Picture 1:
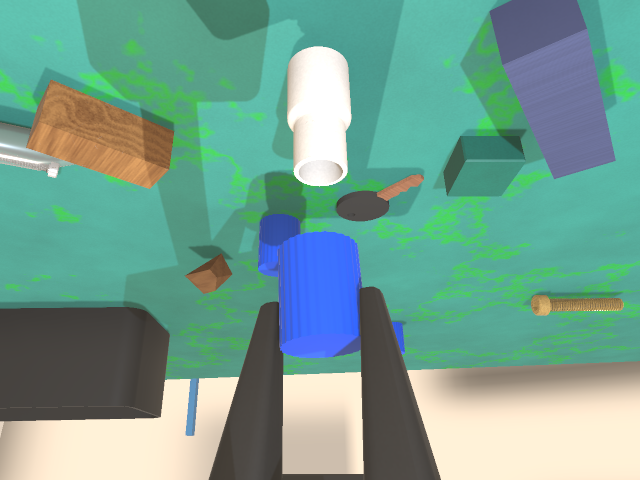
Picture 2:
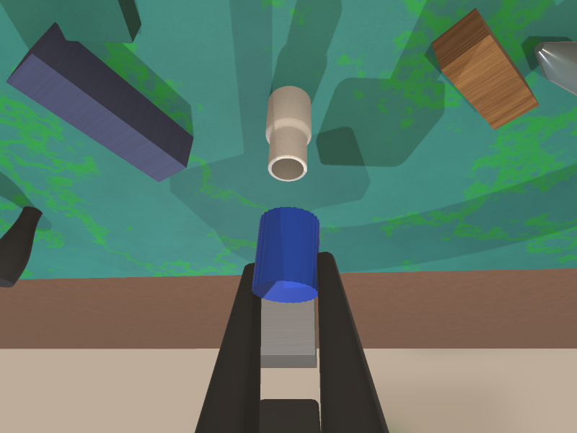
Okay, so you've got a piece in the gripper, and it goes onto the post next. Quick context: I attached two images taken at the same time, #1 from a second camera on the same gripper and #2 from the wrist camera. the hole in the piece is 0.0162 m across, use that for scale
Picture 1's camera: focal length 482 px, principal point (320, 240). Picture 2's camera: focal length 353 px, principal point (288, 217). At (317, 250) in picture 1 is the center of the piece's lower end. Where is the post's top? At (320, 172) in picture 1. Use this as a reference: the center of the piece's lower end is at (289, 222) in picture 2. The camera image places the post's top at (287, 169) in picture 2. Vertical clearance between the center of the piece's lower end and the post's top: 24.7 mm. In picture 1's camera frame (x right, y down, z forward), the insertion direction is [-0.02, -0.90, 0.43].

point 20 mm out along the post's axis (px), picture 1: (322, 235)
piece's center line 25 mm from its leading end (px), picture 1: (323, 343)
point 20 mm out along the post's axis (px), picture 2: (286, 211)
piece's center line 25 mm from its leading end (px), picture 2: (285, 290)
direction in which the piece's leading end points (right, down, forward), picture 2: [0.06, -0.86, 0.51]
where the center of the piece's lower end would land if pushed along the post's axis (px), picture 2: (290, 170)
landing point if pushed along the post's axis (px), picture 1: (316, 172)

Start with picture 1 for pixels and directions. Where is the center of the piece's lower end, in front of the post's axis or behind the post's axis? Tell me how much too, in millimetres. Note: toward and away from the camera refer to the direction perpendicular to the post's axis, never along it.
in front, 0.3 mm

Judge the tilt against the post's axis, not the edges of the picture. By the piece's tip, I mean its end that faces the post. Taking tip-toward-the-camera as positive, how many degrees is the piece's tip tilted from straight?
-3 degrees

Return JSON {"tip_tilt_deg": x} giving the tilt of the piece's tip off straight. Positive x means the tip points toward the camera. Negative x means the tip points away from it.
{"tip_tilt_deg": -3}

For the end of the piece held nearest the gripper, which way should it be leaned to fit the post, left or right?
left

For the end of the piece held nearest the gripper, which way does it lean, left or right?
right

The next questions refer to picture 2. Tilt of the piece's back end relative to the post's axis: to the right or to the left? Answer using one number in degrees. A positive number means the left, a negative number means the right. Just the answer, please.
2

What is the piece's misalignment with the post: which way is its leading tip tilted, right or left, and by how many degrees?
Right, 2 degrees
